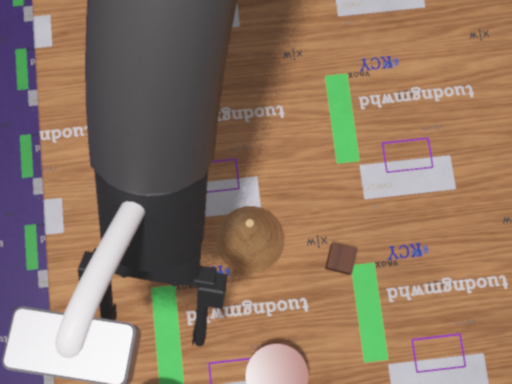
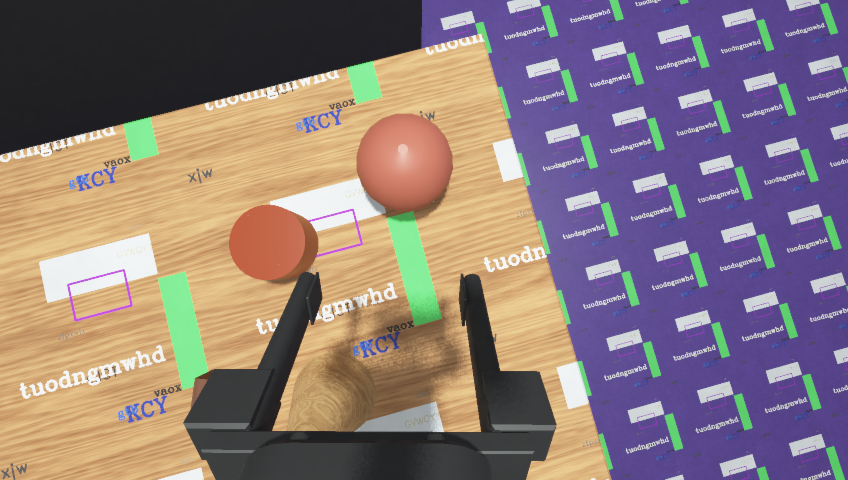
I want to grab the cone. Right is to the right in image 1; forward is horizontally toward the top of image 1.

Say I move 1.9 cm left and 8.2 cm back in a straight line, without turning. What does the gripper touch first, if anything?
Nothing
